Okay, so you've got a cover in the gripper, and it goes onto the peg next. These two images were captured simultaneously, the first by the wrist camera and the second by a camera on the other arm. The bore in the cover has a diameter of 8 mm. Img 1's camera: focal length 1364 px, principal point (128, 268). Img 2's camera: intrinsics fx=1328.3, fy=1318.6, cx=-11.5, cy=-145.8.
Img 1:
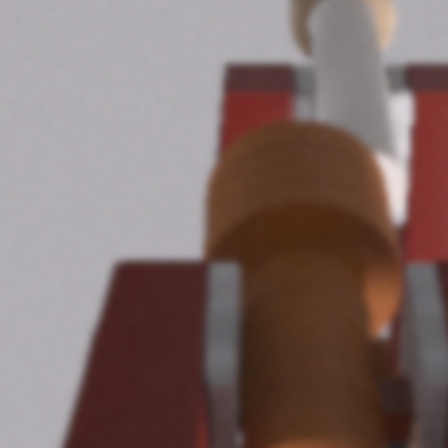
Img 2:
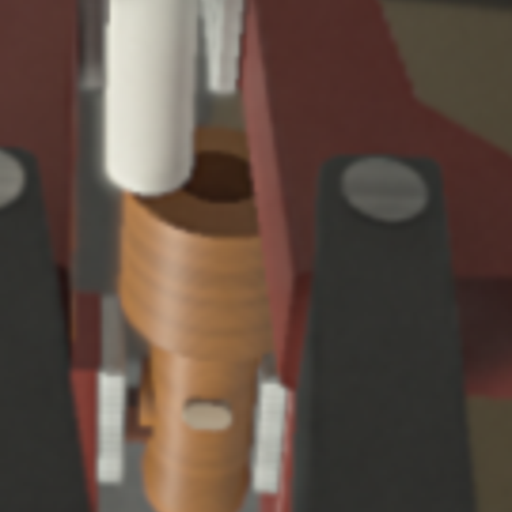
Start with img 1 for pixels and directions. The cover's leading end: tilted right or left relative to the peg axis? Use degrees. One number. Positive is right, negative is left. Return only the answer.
-1
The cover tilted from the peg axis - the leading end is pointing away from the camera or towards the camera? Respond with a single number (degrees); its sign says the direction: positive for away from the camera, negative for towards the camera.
-5
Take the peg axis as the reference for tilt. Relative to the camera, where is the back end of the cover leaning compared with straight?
Away from the camera
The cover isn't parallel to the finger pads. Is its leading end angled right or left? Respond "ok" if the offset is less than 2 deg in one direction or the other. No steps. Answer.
ok
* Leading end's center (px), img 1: (295, 197)
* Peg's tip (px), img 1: (364, 190)
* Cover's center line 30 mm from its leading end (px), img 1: (309, 412)
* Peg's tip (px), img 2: (147, 164)
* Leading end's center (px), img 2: (217, 176)
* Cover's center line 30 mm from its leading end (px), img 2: (199, 423)
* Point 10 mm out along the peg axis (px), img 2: (145, 246)
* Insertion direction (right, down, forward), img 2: [-0.03, -0.89, -0.46]
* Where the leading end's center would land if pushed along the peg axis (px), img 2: (218, 169)
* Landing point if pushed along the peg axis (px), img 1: (295, 194)
